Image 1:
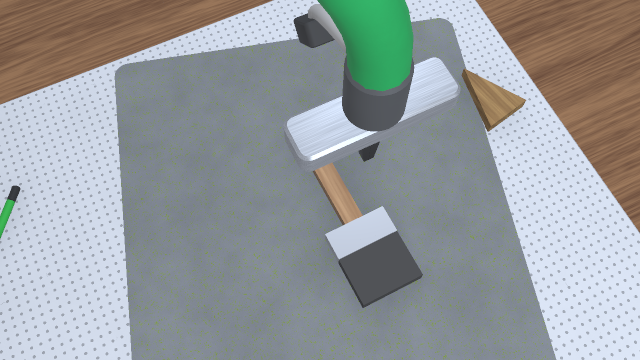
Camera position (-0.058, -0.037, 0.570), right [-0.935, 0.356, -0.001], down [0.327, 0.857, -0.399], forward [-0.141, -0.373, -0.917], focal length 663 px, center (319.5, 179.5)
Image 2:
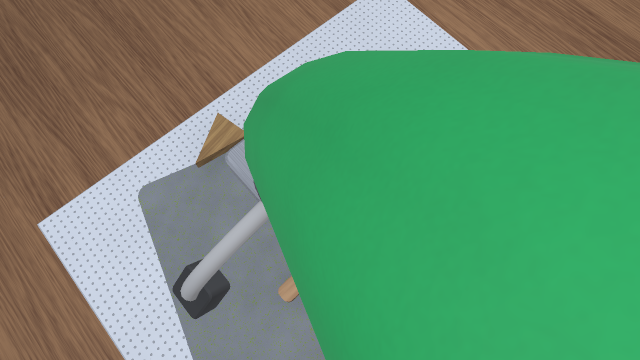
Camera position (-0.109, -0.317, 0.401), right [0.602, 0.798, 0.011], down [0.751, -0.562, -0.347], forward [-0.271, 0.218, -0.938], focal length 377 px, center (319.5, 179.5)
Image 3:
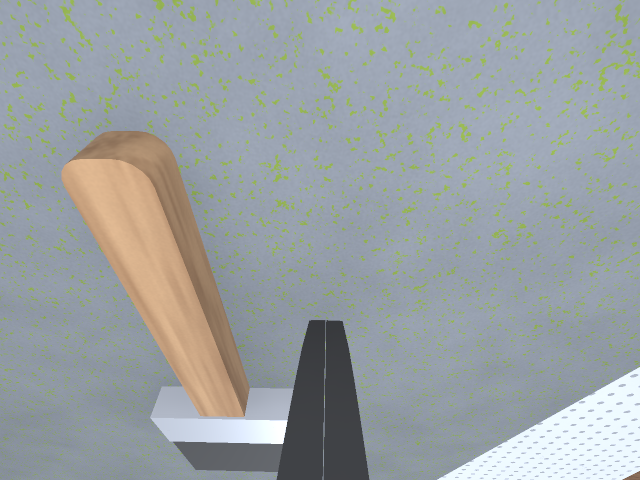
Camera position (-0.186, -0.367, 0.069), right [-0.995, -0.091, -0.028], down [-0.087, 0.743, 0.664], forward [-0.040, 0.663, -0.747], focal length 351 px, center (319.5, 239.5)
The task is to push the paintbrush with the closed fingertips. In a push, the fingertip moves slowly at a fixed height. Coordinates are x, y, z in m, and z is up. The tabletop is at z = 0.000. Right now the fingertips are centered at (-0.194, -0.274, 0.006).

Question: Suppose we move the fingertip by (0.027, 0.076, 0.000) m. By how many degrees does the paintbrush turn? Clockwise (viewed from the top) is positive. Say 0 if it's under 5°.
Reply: 7

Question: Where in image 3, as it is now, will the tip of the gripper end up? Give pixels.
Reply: (249, 420)

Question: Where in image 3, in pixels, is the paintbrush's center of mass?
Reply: (226, 403)
